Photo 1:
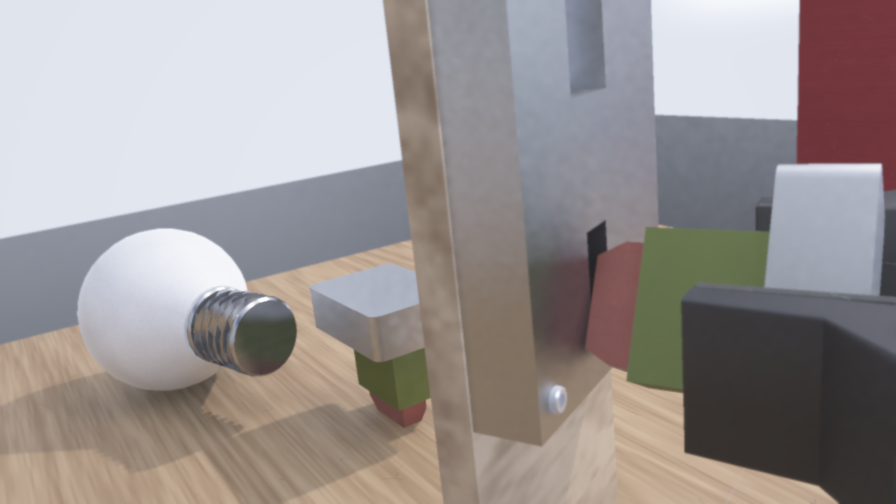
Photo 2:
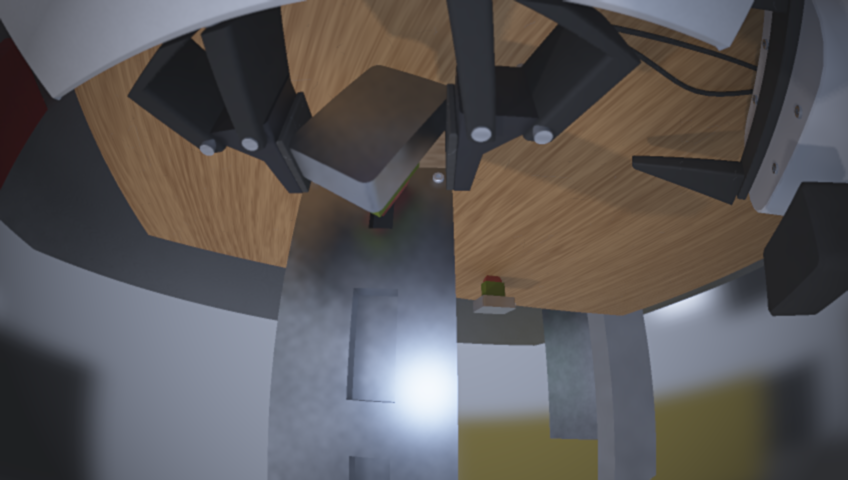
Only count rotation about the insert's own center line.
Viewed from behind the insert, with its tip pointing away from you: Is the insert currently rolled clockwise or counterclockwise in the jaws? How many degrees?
Clockwise, 30.3 deg
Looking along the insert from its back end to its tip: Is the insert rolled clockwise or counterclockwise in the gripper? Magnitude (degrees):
Clockwise, 30.3 deg
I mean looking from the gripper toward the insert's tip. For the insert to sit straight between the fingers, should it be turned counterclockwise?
Yes
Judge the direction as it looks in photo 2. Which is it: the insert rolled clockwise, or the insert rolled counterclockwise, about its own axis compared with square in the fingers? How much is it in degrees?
Clockwise, 30.3 deg
